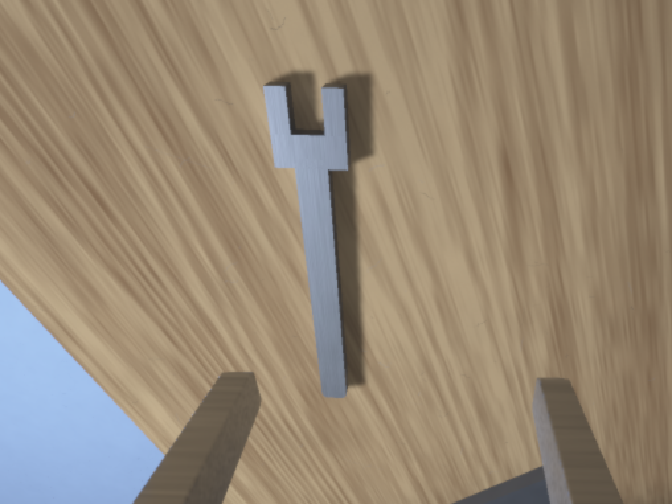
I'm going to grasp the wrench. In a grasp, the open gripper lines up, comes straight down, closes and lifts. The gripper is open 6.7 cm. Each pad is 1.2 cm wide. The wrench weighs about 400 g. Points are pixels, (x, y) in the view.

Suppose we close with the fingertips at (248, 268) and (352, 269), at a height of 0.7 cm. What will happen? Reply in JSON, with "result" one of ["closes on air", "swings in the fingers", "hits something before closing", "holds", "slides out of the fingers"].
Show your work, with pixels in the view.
Way in: clear.
The fingers overlap it by 0.4 cm from their tips.
Width at the pads: 1.8 cm
Once gripped, the pads press on it head-on.
Weight: about 400 g
Center of mass: (322, 255), 0.9 cm horizontally from the middle of where it's gripped
The pads can hold that.
Answer: {"result": "holds"}
